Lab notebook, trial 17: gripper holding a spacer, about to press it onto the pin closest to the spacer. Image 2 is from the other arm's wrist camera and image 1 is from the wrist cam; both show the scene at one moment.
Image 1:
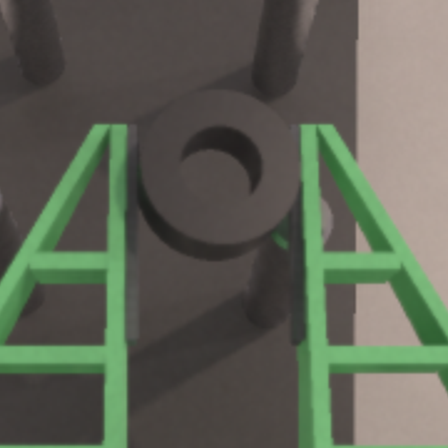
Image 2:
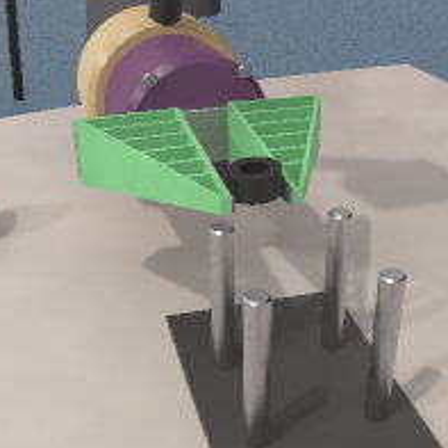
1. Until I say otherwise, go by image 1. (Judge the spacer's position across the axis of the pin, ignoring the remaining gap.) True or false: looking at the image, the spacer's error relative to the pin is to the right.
False
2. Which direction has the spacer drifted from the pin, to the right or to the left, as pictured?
It has drifted to the left.
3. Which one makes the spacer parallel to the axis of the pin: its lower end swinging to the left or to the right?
right
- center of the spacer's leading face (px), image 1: (211,187)
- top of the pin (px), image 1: (300,218)
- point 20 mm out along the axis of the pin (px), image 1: (321,164)
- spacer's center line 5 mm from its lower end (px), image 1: (217,173)
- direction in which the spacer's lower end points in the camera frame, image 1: [-0.10, 0.29, 0.95]
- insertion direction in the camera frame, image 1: [0.00, 0.29, 0.96]
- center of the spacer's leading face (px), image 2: (255,192)
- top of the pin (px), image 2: (221,226)
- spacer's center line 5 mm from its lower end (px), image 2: (254,176)
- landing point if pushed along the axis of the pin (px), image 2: (255,222)
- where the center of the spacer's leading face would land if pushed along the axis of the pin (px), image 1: (208,212)
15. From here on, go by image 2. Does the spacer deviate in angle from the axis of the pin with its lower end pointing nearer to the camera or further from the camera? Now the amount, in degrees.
1° further
